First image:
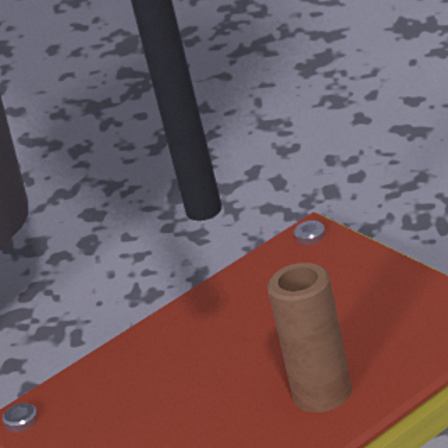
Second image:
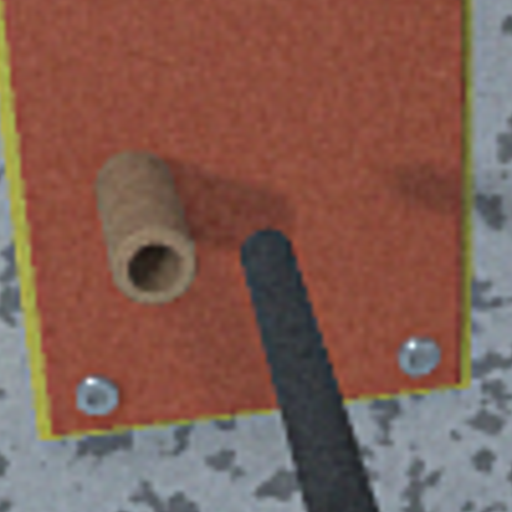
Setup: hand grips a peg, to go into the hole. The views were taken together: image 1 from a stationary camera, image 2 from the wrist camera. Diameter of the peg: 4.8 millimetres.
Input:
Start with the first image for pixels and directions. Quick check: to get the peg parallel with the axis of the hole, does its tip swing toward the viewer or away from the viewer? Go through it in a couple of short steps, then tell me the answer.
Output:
If it were straight, the peg would be seen about 59° from end-on
It's seen about 55° from end-on
Its back end leans 59 - 55 = 4° toward the viewer, so its tip points away from the viewer
Answer: Toward
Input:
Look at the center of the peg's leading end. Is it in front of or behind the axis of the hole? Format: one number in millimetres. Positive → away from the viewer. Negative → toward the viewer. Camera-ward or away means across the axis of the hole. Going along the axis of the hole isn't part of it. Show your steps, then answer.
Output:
The first image: tip at (203, 209), hole at (297, 279)
The second image: tip at (266, 253), hole at (155, 268)
Let g be the gap along the axis, d the offset away from the first image's camera, and s the offset to the right in the first image
s ≈ -9.8 mm
In the first image it looks 11.3 mm out along the axis: 0.83 g + 0.56 d + 0.01 s = 11.3
In the second image it looks 9.8 mm across the axis (right is positive): 0.75 d - 0.66 s = 9.8
Solving: g = 10.7 mm, d = 4.4 mm
Answer: 4.4
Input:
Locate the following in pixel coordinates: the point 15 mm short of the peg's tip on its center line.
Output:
(179, 113)
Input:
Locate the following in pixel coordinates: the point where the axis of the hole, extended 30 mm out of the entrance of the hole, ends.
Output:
(254, 79)
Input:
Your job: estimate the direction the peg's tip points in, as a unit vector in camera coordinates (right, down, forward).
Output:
[0.13, 0.80, 0.58]
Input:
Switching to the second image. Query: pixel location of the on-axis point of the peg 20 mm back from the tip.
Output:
(298, 361)
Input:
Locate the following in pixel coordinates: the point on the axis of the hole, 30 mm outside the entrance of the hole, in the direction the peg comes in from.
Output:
(198, 439)
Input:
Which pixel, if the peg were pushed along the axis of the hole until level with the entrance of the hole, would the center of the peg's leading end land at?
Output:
(246, 201)
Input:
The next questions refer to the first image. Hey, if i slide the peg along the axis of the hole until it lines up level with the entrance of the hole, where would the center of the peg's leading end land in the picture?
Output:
(220, 277)
